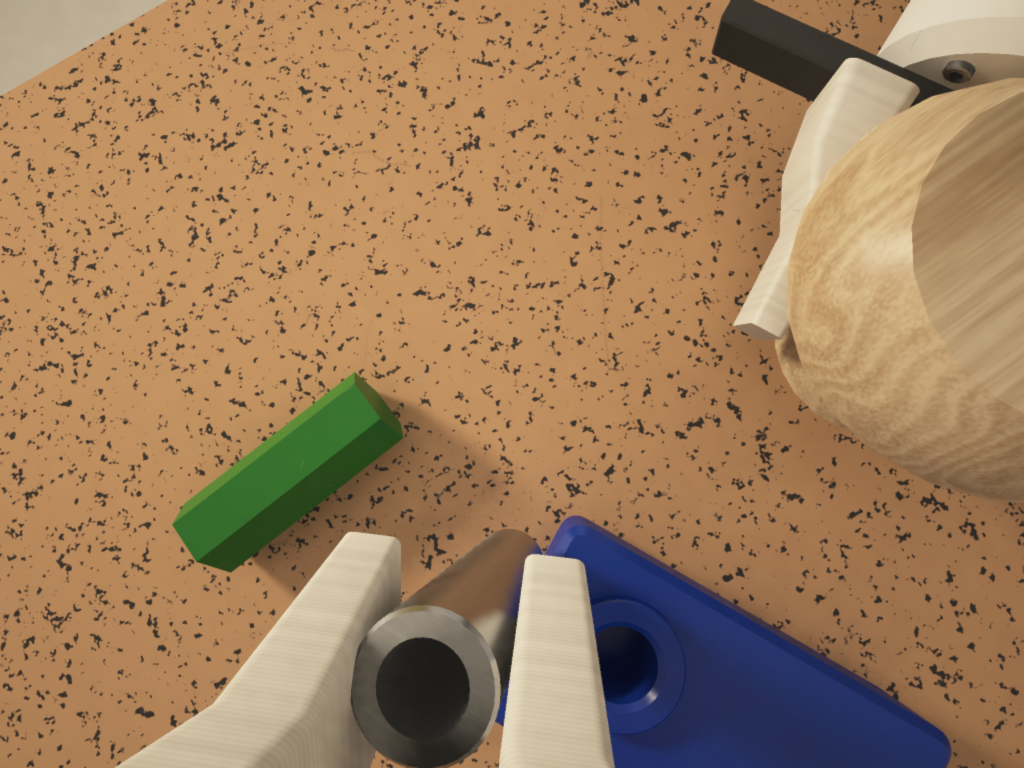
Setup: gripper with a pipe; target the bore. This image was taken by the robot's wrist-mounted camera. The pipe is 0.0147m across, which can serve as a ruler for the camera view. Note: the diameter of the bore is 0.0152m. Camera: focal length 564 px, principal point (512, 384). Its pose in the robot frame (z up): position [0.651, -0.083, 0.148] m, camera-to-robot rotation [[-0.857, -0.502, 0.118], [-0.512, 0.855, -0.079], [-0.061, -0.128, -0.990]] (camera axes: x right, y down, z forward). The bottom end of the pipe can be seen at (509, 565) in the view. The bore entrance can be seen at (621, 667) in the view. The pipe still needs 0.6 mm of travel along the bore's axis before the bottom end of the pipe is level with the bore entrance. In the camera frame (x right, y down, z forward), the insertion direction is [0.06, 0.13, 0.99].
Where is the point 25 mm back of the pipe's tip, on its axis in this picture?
(490, 592)
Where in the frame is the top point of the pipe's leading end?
(509, 528)
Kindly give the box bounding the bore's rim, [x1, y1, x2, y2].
[583, 628, 659, 706]
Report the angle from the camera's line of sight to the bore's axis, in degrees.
20
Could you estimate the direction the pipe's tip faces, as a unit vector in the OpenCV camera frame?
[0.12, 0.14, 0.98]
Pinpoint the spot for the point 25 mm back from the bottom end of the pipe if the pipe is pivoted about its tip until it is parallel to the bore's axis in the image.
(499, 593)
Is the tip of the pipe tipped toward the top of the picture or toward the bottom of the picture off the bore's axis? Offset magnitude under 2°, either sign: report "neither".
neither
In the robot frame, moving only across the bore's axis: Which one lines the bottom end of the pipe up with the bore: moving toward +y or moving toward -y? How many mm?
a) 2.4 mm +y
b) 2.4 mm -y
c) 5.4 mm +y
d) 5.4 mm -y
c
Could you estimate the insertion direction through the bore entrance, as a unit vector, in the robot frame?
[0.00, 0.00, -1.00]
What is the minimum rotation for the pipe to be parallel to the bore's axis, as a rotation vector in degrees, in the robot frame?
[1, -3, 0]
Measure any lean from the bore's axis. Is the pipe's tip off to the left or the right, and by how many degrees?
The right, 3°
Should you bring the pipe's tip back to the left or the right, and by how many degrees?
The left, 3°
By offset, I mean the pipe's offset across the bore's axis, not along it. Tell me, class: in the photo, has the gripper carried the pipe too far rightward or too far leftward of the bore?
It has carried it too far leftward.
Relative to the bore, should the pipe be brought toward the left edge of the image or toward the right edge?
It should be brought toward the right edge.
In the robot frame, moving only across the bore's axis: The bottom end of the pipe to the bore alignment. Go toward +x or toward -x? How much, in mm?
29.5 mm -x
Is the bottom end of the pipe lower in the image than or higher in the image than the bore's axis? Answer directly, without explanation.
higher
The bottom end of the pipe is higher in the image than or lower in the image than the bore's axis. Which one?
higher
